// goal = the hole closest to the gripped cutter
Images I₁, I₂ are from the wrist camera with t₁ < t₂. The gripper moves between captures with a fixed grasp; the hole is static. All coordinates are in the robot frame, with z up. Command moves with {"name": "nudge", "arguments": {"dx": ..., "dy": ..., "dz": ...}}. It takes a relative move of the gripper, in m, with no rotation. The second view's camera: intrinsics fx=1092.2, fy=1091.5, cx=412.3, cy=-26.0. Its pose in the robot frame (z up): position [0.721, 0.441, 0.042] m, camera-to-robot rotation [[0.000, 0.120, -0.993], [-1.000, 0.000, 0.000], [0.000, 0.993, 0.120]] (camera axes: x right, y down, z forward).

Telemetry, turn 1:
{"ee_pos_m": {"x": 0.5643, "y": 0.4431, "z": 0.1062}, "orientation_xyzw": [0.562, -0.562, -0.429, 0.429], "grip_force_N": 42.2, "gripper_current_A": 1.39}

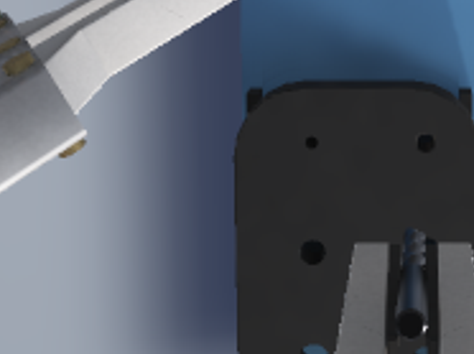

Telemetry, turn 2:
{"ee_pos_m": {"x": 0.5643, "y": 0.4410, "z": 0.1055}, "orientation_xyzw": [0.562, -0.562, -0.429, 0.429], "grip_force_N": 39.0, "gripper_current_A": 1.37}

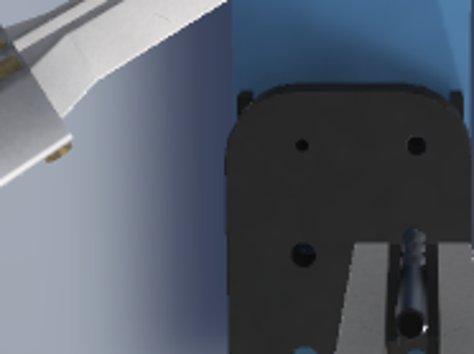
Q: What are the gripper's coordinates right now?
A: {"x": 0.5643, "y": 0.4410, "z": 0.1055}
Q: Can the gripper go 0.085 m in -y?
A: {"name": "nudge", "arguments": {"dx": 0.0000, "dy": -0.0850, "dz": 0.0000}}
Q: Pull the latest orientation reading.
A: [0.562, -0.562, -0.429, 0.429]
